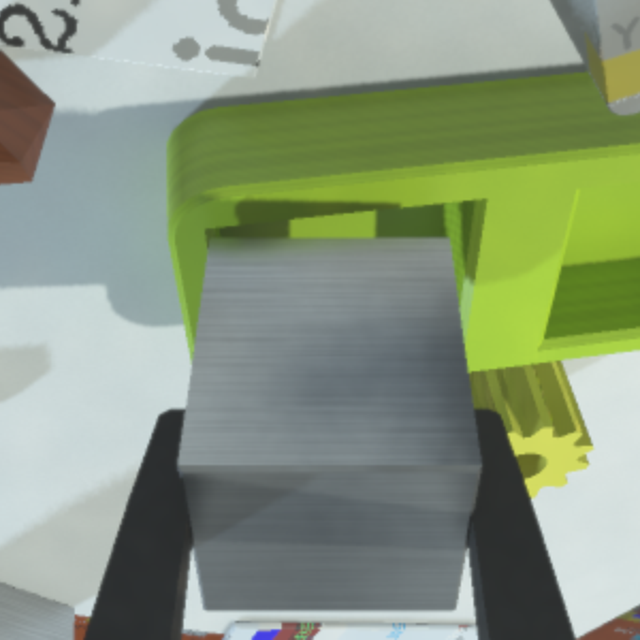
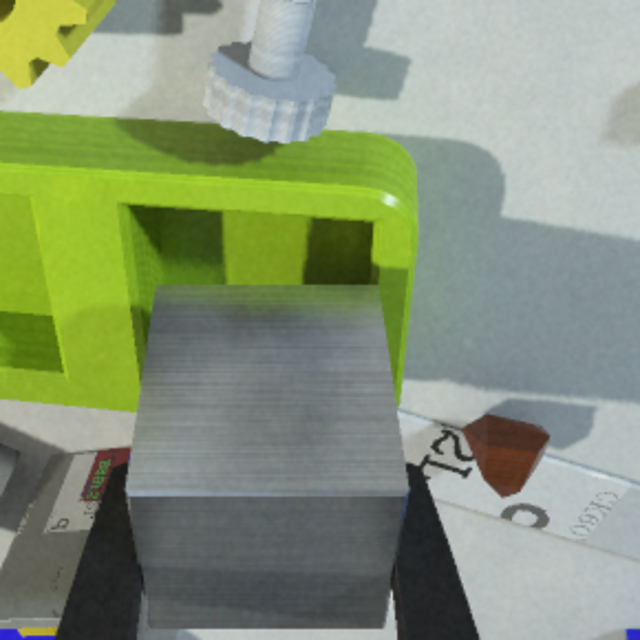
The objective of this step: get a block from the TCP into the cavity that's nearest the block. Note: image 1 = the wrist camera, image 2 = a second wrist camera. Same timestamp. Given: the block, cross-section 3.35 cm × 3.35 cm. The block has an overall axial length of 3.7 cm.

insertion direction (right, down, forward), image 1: [-0.14, -0.67, 0.73]
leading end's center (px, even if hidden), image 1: [329, 314]
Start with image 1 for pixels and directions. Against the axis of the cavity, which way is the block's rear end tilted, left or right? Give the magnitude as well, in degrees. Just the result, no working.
left, 7 degrees
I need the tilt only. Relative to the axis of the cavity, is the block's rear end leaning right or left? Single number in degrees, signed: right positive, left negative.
-7
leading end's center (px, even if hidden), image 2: [267, 357]
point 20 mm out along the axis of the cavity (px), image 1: [368, 413]
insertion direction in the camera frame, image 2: [0.14, -0.56, 0.82]
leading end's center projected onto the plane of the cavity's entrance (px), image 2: [271, 335]
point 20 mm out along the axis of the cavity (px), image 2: [229, 402]
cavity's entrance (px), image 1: [347, 301]
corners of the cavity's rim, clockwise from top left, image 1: [214, 234], [477, 205], [455, 356], [235, 384]
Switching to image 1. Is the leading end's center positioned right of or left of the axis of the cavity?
left
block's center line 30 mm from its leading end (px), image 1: [329, 497]
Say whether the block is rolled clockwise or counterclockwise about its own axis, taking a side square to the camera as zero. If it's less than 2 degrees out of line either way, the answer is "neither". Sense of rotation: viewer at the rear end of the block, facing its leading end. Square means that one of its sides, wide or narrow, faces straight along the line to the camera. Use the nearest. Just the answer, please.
neither
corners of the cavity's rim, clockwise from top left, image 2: [125, 209], [374, 226], [360, 406], [147, 386]
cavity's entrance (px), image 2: [250, 314]
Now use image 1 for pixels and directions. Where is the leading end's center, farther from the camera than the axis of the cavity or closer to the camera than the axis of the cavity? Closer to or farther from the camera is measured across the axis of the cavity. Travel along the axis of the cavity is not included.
closer
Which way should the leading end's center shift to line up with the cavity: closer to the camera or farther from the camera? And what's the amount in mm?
farther, 4.7 mm
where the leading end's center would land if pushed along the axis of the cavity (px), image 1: [325, 287]
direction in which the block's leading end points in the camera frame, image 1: [0.00, -0.62, 0.78]
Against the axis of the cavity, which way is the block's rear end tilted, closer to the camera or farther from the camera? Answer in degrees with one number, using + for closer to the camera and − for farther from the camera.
5
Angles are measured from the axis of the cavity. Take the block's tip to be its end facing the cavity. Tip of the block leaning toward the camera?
No
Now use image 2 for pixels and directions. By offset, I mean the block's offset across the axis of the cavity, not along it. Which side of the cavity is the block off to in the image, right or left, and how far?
Right, 4.2 mm
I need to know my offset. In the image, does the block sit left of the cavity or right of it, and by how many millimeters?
Right of it, 4.2 mm
